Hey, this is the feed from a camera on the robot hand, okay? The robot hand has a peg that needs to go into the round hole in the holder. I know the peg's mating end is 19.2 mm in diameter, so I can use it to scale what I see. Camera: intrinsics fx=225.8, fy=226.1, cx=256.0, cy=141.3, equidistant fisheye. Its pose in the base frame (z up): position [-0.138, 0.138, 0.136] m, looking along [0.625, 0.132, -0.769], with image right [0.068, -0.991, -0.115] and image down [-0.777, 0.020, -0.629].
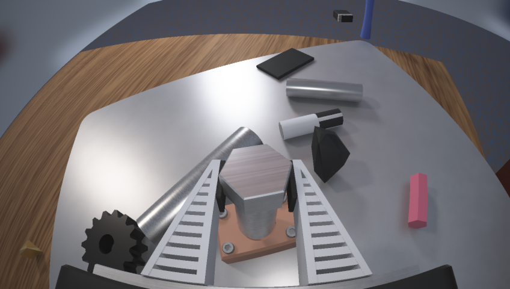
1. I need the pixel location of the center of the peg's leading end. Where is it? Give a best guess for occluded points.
x=256, y=223
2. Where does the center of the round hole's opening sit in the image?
x=258, y=224
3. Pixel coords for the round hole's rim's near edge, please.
x=264, y=239
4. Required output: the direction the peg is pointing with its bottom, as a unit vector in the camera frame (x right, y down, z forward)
[0.00, 0.73, 0.69]
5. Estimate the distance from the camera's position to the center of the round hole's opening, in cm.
12.7 cm
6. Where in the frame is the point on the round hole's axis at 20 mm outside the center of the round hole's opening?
x=253, y=211
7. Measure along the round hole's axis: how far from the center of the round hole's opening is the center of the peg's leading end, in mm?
7.6 mm
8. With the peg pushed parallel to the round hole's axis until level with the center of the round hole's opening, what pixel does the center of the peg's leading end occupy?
x=258, y=227
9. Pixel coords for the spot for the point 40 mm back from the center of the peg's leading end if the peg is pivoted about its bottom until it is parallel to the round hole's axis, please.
x=243, y=189
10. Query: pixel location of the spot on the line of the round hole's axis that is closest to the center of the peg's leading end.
x=256, y=219
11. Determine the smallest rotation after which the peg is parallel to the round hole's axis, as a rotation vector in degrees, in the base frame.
[-6, -8, 0]
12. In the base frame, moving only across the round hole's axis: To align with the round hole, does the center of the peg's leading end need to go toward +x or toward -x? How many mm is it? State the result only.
+x, 2.2 mm
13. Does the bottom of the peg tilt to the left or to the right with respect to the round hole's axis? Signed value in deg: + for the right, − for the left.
-9
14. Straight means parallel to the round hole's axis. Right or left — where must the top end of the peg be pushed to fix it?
It must be pushed to the left.
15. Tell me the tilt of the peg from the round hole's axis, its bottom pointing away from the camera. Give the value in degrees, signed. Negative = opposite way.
-5
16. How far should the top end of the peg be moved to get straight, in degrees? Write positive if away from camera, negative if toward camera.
-5°
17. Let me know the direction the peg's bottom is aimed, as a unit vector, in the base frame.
[-0.14, 0.11, -0.99]
